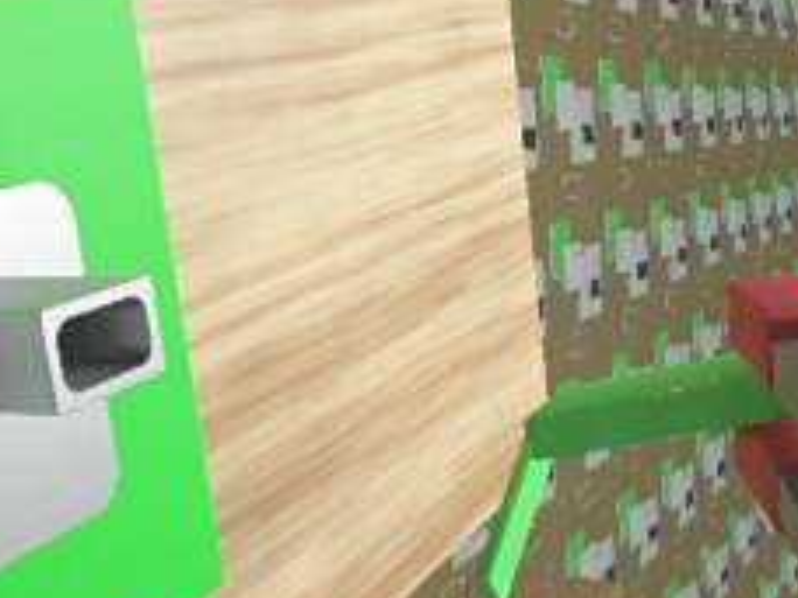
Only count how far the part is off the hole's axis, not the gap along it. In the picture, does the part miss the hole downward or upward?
It misses downward in the picture.

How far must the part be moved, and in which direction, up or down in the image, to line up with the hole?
9.4 mm up

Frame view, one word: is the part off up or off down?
down

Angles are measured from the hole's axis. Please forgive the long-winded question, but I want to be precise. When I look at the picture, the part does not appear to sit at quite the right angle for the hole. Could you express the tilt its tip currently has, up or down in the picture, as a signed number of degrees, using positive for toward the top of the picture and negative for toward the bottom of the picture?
-12°

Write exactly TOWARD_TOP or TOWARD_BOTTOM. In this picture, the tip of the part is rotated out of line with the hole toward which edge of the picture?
TOWARD_BOTTOM

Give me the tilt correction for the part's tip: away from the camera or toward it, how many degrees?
Toward the camera, 5°

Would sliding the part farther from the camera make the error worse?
Yes

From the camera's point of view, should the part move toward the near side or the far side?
Toward the near side.
